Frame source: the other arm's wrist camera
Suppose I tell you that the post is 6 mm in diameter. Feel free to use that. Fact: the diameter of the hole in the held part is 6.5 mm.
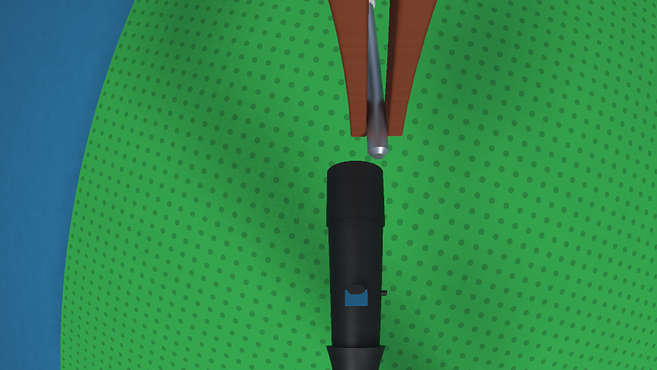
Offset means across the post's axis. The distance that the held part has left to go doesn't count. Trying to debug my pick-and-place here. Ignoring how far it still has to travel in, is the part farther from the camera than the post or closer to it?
Farther
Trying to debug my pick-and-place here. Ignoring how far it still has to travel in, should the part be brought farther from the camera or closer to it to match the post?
Closer
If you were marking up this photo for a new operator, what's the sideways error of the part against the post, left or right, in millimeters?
Left, 6.9 mm
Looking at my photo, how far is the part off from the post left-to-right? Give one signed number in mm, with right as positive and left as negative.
-6.9 mm
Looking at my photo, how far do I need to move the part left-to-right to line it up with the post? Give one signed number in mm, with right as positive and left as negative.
+6.9 mm
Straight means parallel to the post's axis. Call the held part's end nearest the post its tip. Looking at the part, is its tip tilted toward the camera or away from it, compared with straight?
toward
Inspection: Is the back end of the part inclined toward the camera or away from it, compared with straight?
The back end is inclined 3° away from the camera.
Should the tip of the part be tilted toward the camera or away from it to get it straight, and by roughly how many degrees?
Away from the camera, 3°
